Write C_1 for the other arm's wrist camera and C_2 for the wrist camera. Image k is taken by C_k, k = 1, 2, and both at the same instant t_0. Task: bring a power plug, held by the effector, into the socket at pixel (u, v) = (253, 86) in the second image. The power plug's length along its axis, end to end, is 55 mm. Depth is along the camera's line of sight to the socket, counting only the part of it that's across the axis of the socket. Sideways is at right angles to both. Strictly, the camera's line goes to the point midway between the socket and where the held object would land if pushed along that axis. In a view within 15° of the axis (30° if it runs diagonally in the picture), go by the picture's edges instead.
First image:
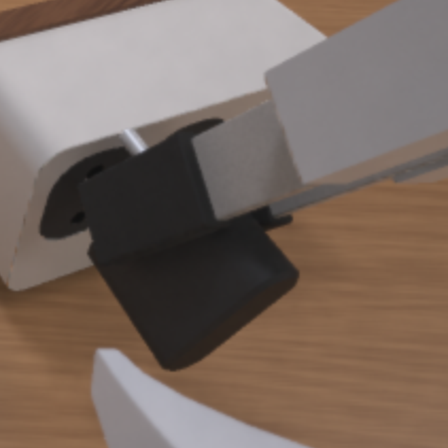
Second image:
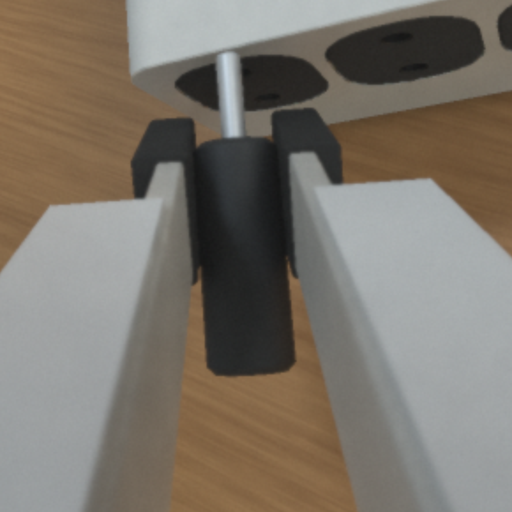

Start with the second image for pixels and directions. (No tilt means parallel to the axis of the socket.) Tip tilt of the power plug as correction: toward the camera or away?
As correction, the tip should be tilted 4° away from the camera.

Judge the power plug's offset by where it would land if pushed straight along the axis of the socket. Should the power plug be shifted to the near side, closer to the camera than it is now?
No

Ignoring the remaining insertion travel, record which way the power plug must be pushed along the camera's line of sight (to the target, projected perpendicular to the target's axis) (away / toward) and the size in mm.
Away, 15 mm

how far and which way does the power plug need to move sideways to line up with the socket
5 mm right
